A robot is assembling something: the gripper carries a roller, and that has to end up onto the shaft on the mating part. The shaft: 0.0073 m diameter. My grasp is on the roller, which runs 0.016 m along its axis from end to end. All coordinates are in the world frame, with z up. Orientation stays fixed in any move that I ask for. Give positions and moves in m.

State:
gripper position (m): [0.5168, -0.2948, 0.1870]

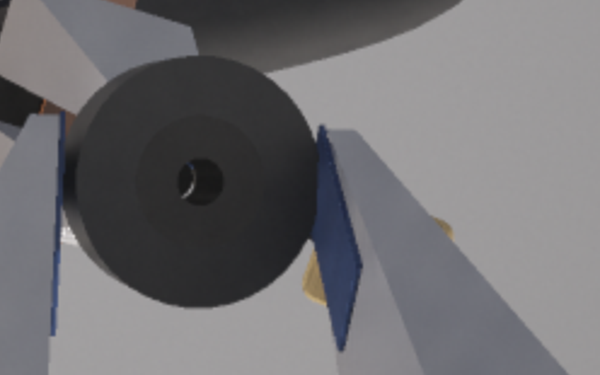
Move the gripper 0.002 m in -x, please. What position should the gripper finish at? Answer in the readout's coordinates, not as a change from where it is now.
[0.5148, -0.2948, 0.1870]
